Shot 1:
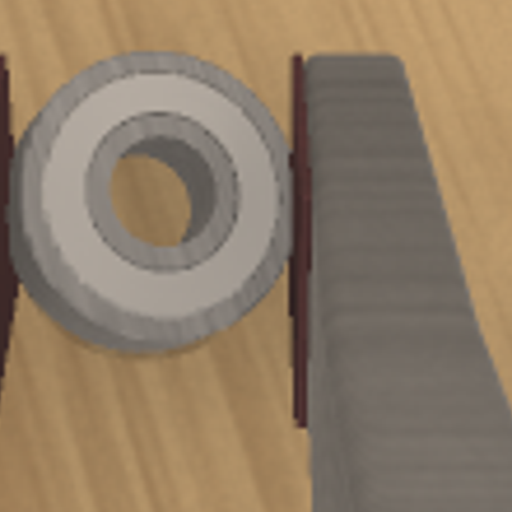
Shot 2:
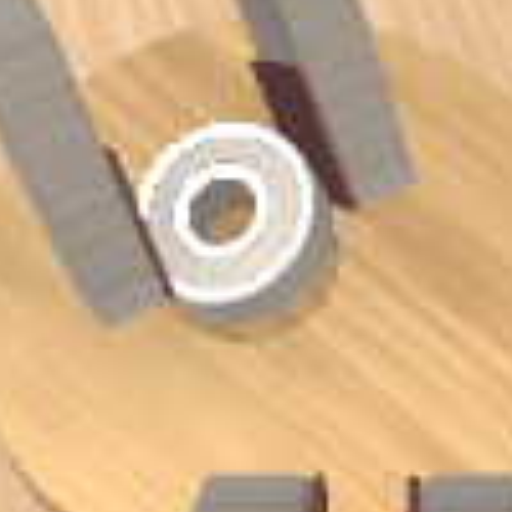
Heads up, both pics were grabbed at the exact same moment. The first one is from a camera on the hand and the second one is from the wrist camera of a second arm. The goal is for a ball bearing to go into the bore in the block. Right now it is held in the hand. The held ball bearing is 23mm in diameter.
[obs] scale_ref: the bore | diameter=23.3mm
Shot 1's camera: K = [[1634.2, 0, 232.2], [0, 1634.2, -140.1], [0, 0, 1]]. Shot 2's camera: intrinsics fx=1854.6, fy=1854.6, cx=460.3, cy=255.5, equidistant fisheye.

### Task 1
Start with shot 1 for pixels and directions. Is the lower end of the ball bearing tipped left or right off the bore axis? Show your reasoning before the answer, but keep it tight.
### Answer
Lower end at [139, 208]
10 mm back along its center line: [172, 184]
If it were straight, that would be at [132, 183]
The difference has a component of 39.8 px right
At about 12.95 px/mm, that's 39.8 / 12.95 = 3.1 mm
Its upper end leans asin(3.1 / 10) = 18° that way, so its lower end points left
=> Left

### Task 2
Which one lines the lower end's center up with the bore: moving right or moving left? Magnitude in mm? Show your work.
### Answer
Lower end at [139, 208], bore at [144, 221]
Gap along the axis ≈ 6.5 mm
Pushed straight in, it lands at [143, 222]
Its miss has a component of 0.8 px left
Scale that way ≈ 11.58 px/mm
Offset = 0.8 / 11.58 = 0.1 mm
=> Right, 0.1 mm

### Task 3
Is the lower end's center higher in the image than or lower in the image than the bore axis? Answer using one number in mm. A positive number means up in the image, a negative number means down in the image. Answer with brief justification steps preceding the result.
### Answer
Lower end at [139, 208], bore at [144, 221]
Gap along the axis ≈ 6.5 mm
Pushed straight in, it lands at [143, 222]
Its miss has a component of 1.0 px down in the image
Scale that way ≈ 11.67 px/mm
Offset = 1.0 / 11.67 = 0.1 mm
=> -0.1
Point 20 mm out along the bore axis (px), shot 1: [131, 172]
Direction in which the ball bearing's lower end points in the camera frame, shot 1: [-0.31, 0.37, 0.88]
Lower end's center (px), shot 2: [242, 232]
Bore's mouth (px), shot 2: [246, 258]
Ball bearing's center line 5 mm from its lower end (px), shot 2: [228, 217]
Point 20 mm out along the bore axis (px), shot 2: [234, 174]
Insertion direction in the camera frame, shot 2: [-0.03, 0.49, 0.87]
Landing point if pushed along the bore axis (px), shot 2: [246, 258]

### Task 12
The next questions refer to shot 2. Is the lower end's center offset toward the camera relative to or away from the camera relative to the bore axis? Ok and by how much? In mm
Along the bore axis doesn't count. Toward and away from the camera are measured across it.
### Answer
Away, 0.1 mm
